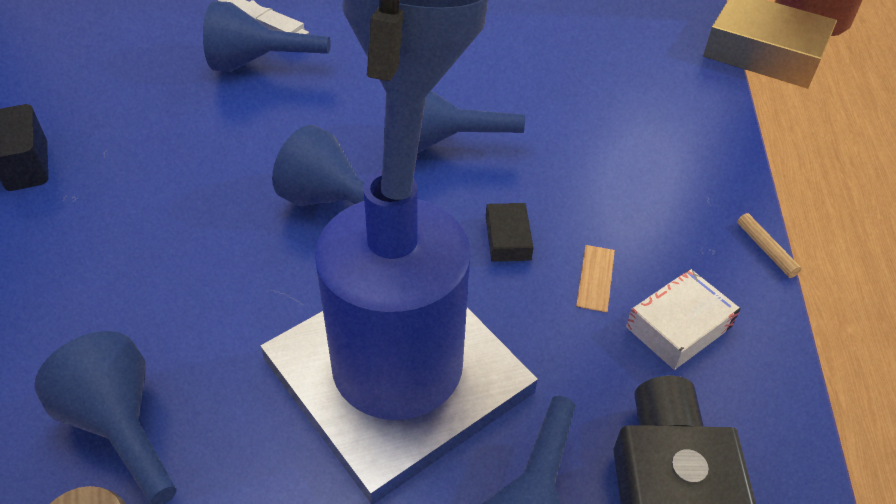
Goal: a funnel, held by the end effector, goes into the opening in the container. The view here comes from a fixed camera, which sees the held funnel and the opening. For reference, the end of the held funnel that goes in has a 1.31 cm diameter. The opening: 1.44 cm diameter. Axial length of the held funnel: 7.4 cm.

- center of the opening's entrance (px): (390, 187)
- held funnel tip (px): (396, 191)
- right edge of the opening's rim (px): (410, 187)
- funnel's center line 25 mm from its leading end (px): (402, 128)
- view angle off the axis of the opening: 46°
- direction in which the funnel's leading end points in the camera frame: [-0.12, 0.80, 0.59]
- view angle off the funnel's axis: 58°
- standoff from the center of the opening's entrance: 1.8 mm
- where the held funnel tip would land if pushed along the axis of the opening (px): (396, 195)
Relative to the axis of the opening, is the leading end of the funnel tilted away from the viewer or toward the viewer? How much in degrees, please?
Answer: 12° toward
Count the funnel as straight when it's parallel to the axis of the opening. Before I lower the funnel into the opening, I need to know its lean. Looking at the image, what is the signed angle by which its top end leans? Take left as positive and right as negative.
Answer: -7°
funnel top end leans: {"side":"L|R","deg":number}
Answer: {"side":"R","deg":7}
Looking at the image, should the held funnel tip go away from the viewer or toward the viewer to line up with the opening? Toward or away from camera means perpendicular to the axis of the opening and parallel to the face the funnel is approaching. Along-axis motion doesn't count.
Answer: away
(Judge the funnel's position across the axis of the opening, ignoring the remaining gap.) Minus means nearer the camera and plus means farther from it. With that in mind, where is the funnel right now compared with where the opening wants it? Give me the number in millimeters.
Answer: -4.0 mm
